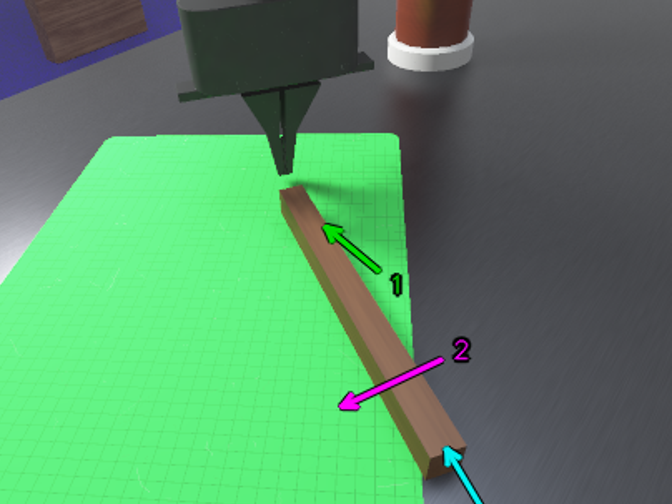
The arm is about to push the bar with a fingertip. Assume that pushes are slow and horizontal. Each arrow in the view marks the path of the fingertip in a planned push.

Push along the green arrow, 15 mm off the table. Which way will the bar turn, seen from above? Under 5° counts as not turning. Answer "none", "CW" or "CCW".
none
